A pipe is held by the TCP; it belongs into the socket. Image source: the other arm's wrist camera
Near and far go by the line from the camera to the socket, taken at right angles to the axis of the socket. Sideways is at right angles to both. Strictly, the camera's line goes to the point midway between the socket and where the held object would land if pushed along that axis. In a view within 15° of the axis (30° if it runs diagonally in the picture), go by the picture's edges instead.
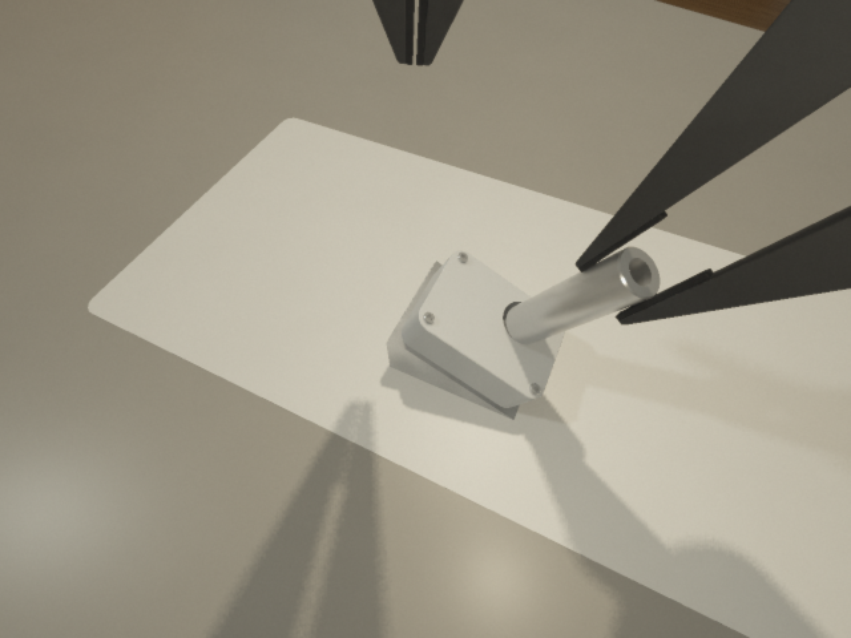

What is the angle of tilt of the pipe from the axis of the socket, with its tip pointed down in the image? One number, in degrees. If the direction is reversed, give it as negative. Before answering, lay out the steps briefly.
Tip at x=523, y=324
50 mm back along its center line: x=595, y=292
If it were straight, that would be at x=591, y=283
The difference has a component of 9.1 px down in the image
At about 2.47 px/mm, that's 9.1 / 2.47 = 3.7 mm
Its back end leans asin(3.7 / 50) = 4° that way, so its tip points up in the image
=> -4
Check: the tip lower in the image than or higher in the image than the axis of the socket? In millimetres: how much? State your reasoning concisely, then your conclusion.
Tip at x=523, y=324, socket at x=522, y=322
Gap along the axis ≈ 2.1 mm
Pushed straight in, it lands at x=521, y=326
Its miss has a component of 2.2 px down in the image
Scale that way ≈ 1.98 px/mm
Offset = 2.2 / 1.98 = 1.1 mm
=> 1.1 mm lower
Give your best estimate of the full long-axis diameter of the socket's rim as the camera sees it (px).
46
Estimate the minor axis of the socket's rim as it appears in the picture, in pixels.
35
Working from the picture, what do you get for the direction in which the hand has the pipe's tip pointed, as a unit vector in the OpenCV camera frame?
[-0.40, 0.28, 0.87]
